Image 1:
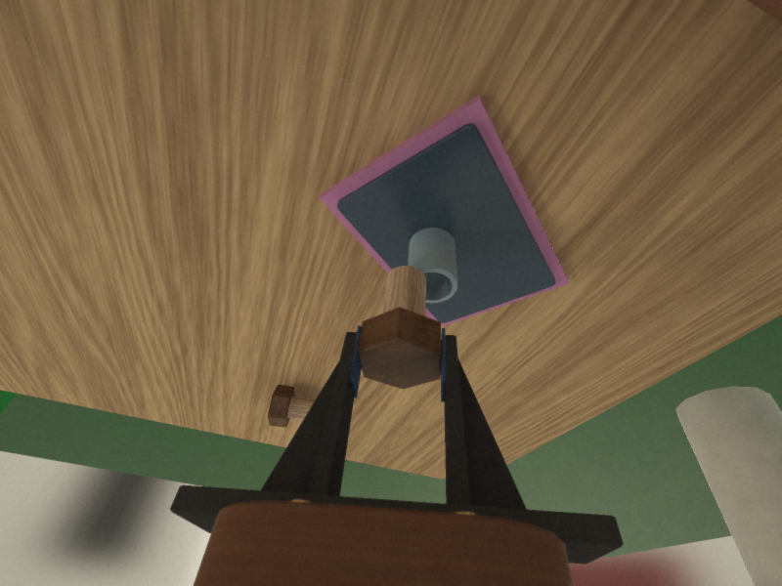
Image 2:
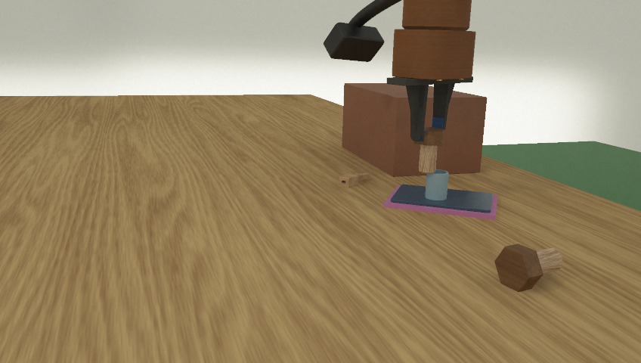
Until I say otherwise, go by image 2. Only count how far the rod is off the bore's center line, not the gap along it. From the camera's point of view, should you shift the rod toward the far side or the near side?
The far side

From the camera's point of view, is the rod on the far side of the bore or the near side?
The near side

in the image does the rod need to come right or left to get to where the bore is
right
